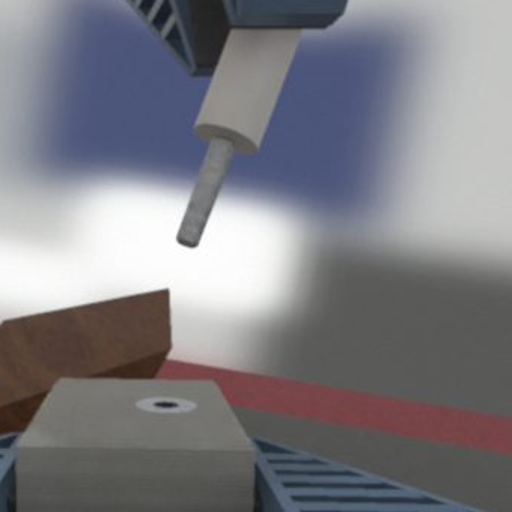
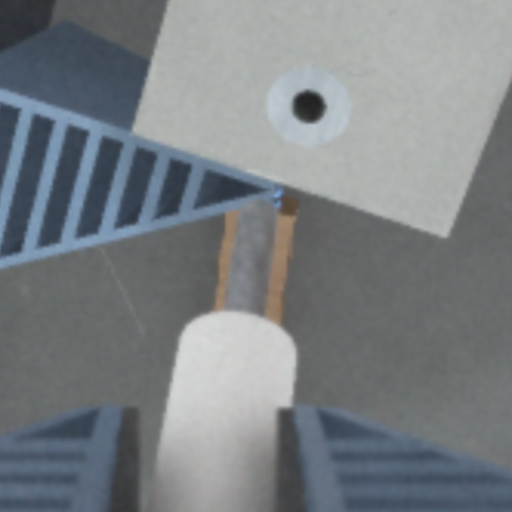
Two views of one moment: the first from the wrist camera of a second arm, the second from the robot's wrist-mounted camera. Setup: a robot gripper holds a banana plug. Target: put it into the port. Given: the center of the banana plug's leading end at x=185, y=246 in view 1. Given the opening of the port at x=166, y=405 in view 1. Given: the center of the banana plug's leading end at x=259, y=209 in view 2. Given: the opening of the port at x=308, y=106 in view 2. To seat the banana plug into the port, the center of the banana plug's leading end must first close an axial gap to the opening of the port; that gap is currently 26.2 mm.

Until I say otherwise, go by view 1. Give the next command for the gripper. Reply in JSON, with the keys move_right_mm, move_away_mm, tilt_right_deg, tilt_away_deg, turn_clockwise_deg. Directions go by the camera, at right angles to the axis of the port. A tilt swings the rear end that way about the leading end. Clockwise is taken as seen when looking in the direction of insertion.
{"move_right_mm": -2.6, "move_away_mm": 1.7, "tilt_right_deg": -19, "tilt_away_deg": -8, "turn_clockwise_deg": 0}

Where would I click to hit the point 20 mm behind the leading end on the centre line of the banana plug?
x=229, y=127

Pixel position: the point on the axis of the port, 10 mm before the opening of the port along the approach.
x=167, y=345

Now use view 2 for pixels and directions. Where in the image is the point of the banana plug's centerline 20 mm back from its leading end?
x=235, y=367

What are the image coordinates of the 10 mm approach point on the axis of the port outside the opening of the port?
x=300, y=136

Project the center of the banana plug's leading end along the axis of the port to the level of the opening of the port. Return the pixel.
x=287, y=120

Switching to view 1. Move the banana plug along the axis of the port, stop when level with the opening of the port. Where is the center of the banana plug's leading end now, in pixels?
x=181, y=408

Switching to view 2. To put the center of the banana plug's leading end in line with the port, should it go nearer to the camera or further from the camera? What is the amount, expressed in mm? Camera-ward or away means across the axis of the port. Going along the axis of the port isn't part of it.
2.4 mm nearer

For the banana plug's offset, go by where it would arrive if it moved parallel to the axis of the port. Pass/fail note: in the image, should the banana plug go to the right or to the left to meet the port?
To the right

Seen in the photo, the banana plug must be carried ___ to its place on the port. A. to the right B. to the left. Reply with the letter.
A
